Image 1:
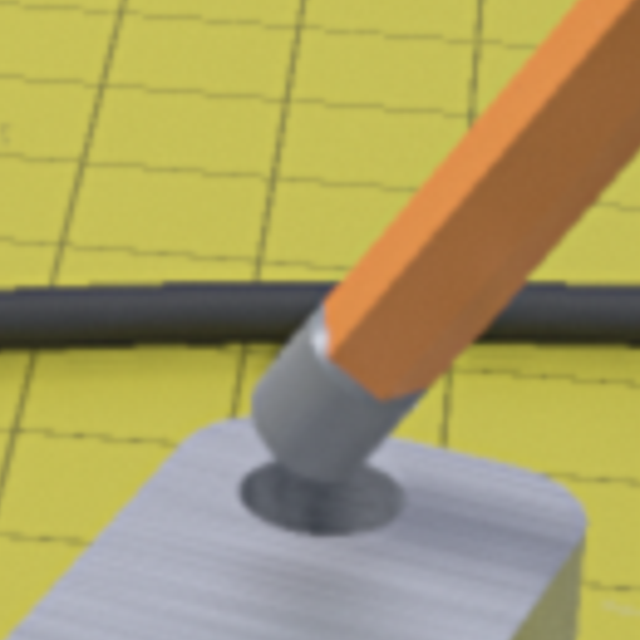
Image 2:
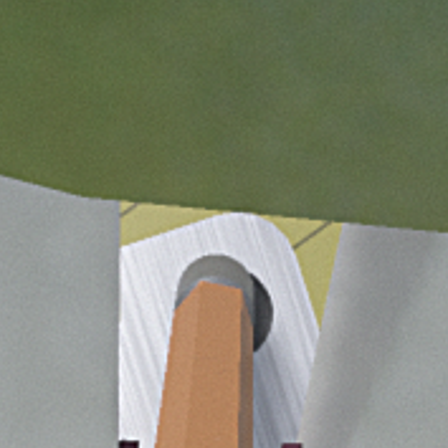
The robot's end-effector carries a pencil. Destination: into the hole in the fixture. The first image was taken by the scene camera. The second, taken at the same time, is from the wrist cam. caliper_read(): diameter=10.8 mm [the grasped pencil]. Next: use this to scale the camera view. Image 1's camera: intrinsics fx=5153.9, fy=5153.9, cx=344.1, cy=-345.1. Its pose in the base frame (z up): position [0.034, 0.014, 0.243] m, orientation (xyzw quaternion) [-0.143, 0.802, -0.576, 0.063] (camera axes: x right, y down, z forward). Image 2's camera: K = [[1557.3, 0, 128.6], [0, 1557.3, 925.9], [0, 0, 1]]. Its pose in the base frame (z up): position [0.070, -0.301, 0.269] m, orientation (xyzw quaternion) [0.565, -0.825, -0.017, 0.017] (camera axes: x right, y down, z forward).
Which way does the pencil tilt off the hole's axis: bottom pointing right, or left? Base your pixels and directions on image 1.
Left
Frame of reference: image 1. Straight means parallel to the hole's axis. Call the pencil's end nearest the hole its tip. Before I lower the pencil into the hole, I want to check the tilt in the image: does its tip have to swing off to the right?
Yes
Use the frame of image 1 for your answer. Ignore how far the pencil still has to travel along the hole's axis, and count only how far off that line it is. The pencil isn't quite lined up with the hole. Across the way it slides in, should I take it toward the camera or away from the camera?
away
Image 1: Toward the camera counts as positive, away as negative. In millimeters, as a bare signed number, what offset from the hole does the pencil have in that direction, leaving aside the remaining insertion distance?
1.1
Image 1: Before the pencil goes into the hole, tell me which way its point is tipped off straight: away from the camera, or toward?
Away
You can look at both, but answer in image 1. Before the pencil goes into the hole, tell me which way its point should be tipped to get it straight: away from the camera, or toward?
Toward
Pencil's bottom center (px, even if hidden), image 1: (305, 429)
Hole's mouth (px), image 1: (322, 495)
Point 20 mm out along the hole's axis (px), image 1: (338, 272)
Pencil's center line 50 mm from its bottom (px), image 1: (605, 80)
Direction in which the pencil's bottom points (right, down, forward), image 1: [-0.45, 0.61, 0.65]
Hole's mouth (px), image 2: (225, 314)
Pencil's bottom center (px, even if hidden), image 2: (215, 292)
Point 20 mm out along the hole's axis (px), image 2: (236, 261)
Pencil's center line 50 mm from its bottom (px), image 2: (206, 418)
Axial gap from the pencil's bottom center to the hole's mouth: 6.4 mm
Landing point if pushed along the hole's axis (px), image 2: (212, 309)
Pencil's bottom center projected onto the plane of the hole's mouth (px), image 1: (300, 500)
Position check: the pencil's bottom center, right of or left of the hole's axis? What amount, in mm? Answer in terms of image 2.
Left, 2.0 mm
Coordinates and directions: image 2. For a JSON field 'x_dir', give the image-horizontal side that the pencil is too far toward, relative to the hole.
left
